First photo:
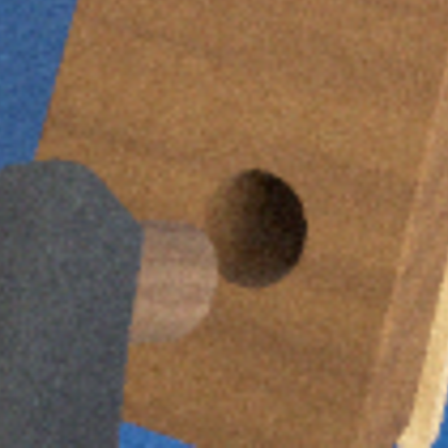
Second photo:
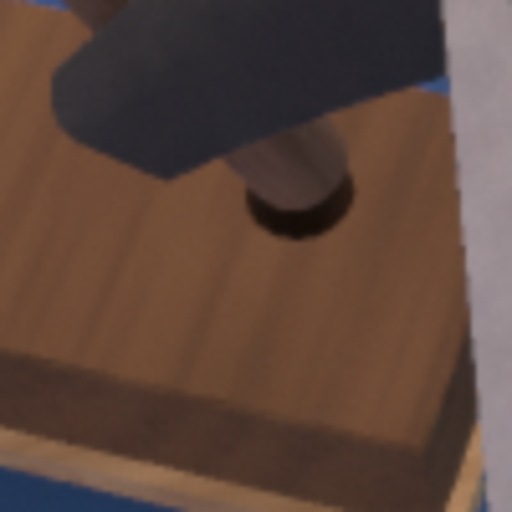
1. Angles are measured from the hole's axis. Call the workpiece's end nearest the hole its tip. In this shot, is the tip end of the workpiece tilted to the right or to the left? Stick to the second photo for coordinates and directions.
It's tilted to the right.

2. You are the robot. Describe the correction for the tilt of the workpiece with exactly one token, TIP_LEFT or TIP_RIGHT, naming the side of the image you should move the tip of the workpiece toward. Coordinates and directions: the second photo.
TIP_LEFT

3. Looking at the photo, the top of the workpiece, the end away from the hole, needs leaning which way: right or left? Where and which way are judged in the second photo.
right

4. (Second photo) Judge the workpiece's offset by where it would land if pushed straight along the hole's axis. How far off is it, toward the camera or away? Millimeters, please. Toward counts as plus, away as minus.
+3.2 mm

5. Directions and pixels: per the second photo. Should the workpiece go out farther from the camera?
Yes

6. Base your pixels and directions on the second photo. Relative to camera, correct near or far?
Far

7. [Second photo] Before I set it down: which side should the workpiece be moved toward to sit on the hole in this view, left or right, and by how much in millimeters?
Left, 0.7 millimeters

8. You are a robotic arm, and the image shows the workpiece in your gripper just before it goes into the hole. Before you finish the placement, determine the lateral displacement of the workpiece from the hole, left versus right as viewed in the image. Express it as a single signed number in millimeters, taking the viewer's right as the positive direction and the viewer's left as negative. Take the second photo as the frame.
+0.7 mm

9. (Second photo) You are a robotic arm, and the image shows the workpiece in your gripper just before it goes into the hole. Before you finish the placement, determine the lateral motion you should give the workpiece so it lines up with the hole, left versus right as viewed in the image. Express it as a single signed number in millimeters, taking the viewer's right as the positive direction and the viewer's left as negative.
-0.7 mm
